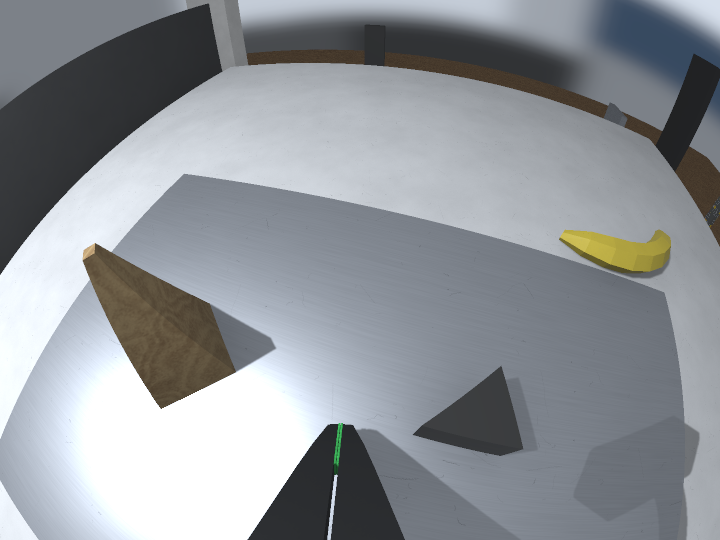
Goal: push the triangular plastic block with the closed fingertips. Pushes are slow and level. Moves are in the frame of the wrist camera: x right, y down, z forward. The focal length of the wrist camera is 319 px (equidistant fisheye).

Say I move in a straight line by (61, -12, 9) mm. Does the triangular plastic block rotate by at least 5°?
Yes

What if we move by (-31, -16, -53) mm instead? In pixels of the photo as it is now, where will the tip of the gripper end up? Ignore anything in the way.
(222, 457)
